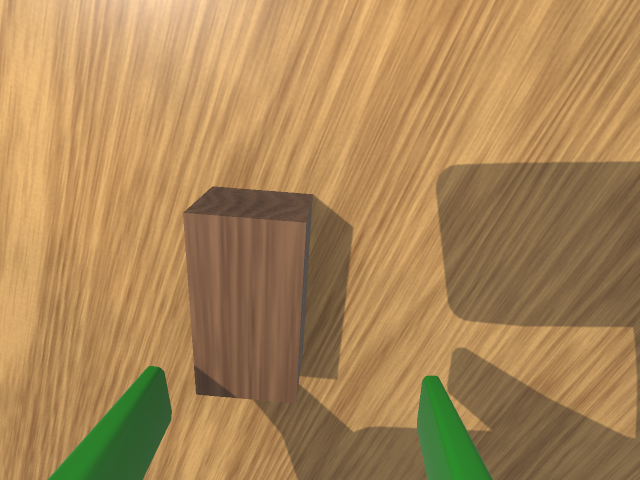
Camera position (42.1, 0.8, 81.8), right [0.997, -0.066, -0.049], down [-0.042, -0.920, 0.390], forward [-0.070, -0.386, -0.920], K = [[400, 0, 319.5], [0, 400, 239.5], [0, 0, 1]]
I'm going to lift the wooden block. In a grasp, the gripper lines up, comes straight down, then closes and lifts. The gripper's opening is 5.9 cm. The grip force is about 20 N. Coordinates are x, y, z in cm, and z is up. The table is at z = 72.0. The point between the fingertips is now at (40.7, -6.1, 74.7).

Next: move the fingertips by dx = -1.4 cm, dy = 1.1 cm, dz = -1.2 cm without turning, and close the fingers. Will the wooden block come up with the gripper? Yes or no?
Yes
